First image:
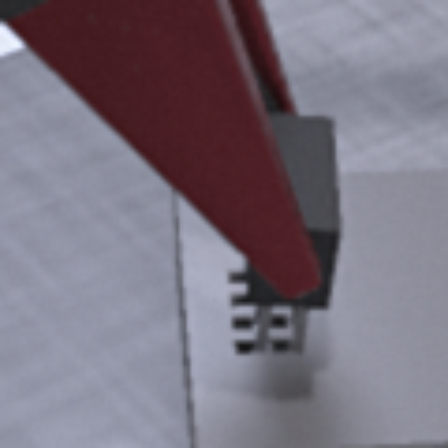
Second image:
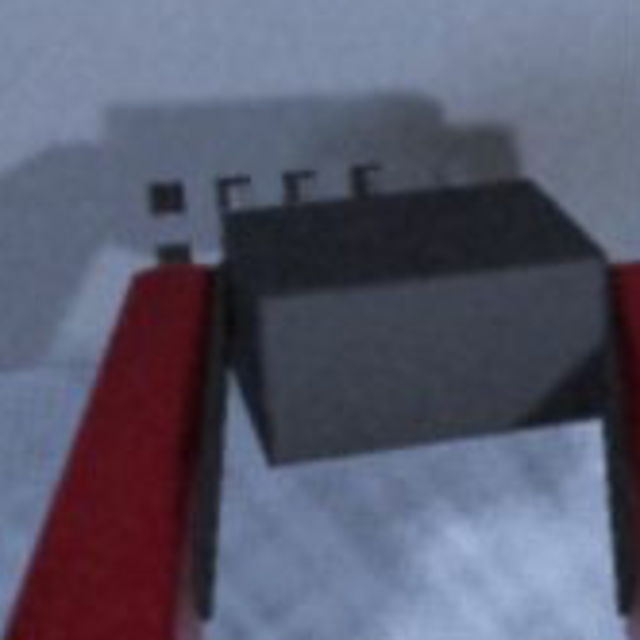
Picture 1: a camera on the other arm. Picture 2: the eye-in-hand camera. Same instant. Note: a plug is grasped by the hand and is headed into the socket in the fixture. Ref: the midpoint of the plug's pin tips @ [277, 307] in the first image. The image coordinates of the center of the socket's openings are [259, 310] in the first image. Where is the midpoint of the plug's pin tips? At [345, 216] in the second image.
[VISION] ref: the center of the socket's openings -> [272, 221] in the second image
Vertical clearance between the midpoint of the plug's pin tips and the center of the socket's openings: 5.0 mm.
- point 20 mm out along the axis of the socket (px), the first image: [257, 199]
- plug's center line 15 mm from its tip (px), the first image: [287, 233]
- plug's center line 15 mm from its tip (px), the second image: [392, 289]
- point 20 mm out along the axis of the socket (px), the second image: [286, 349]
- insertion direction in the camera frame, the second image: [-0.15, -0.41, 0.90]
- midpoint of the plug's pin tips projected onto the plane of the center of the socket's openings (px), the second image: [339, 188]
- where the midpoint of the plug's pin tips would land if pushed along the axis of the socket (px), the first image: [277, 334]
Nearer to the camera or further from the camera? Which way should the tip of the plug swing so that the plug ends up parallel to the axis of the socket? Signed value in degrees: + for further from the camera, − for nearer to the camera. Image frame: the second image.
-5
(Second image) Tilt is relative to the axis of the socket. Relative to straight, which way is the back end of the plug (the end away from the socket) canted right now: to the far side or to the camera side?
Camera side
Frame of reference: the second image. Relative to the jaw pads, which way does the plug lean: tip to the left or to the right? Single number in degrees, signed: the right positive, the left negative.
-14
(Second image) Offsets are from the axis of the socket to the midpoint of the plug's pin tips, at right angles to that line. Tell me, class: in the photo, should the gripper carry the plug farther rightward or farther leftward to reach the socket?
It should carry it farther leftward.
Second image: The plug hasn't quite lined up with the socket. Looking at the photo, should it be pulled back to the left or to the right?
It should be pulled back to the left.
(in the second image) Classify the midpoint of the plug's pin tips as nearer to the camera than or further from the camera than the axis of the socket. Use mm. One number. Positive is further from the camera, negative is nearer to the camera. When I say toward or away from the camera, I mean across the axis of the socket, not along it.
-2
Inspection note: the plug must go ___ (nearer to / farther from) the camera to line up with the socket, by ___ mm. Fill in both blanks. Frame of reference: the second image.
Farther from, 2 mm
